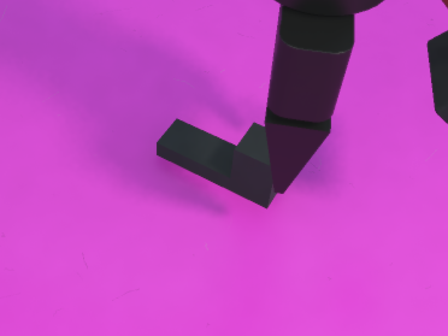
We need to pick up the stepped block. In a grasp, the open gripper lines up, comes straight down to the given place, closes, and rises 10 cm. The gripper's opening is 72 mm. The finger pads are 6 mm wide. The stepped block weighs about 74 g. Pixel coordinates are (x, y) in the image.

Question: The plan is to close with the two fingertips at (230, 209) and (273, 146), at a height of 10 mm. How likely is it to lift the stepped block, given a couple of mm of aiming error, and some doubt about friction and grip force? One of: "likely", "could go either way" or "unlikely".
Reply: likely
